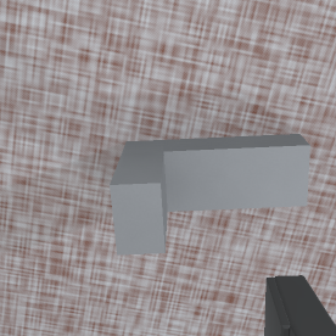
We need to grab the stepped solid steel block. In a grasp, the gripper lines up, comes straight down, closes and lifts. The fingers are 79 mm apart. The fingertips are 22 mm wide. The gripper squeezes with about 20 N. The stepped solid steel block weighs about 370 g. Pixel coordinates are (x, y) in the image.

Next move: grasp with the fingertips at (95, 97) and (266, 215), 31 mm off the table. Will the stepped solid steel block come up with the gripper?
No
